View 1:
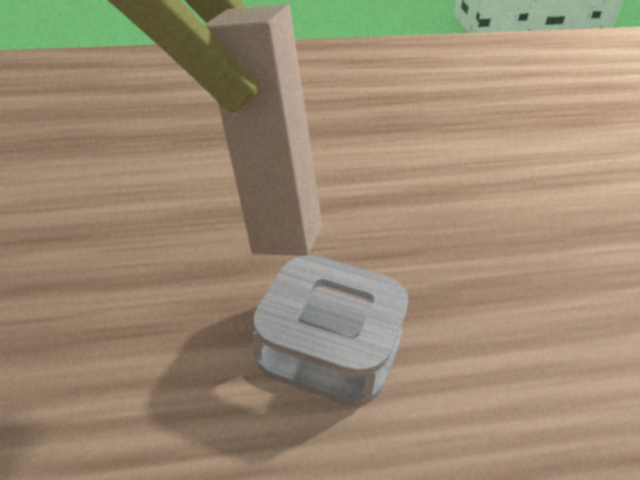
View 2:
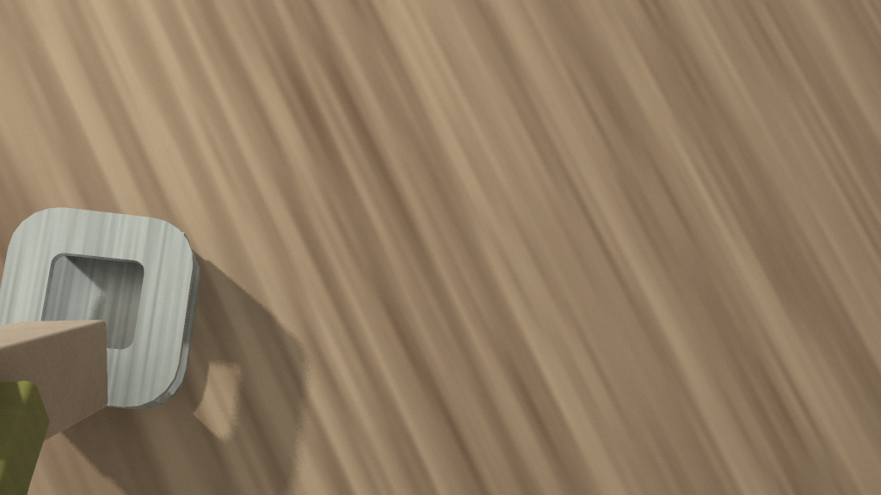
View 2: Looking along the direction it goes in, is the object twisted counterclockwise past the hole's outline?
Yes.

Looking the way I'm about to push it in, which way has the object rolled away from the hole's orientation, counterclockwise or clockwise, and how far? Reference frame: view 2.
Counterclockwise, 6.9°.

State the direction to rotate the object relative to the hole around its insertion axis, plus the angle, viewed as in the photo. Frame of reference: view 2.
clockwise, 6.9°

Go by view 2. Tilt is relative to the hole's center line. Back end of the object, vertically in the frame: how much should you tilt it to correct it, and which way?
12.2°, up

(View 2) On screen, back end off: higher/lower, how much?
Lower, 12.2°

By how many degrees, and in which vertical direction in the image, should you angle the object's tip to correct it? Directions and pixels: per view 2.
12.2° down

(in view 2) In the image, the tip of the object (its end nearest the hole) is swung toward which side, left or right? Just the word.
right

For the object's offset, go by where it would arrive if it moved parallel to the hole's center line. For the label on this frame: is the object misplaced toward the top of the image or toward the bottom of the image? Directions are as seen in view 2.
Bottom

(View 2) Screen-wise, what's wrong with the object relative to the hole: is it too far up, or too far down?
It's too far down on the screen.

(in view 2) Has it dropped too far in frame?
Yes
